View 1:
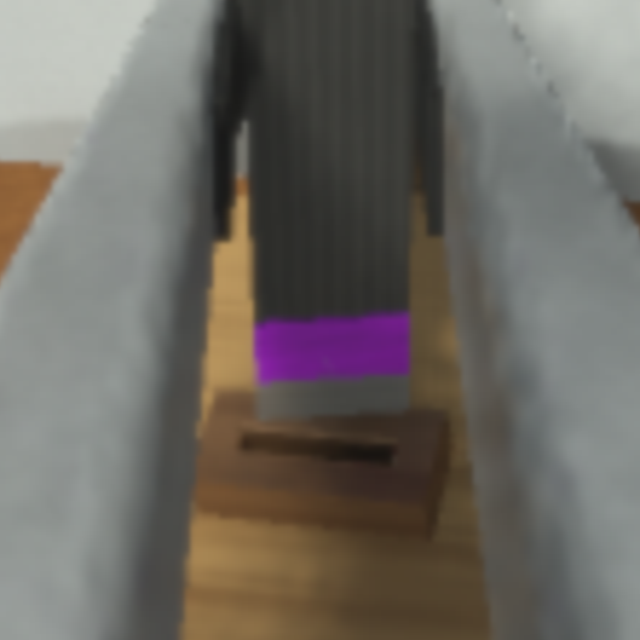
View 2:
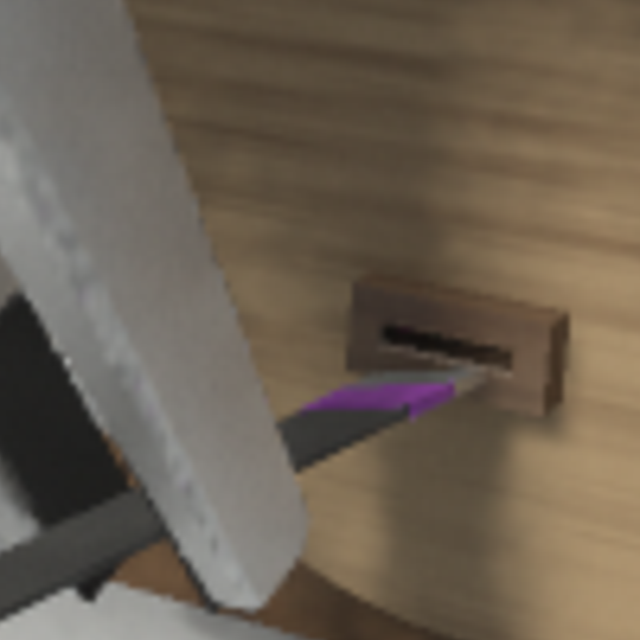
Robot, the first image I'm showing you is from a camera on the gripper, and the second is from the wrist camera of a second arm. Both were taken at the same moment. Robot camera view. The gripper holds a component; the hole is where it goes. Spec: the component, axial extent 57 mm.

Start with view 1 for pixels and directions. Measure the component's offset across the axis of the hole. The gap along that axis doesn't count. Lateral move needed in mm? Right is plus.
-2 mm
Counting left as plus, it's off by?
-2 mm
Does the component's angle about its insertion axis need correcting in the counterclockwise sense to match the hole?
No.
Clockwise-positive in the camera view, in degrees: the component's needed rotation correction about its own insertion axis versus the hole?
17°
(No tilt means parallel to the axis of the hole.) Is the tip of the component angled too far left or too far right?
Too far left
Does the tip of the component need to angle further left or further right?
Further right
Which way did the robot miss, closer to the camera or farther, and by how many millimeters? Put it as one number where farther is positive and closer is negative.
+2 mm
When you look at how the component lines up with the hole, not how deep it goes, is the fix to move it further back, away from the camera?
No
